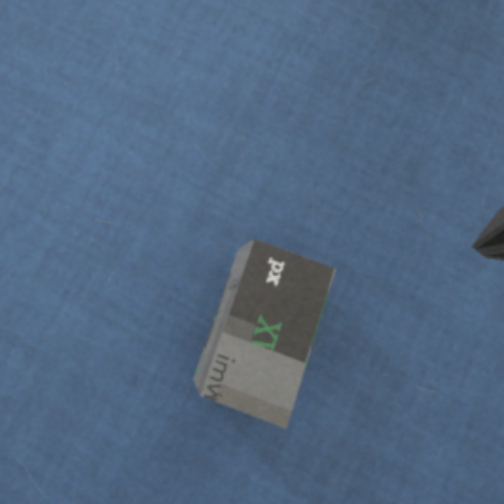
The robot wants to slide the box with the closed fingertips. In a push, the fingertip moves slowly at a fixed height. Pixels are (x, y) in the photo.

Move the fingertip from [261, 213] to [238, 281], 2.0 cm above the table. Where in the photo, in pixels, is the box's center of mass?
[259, 328]

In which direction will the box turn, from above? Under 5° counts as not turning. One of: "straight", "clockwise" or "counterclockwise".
counterclockwise
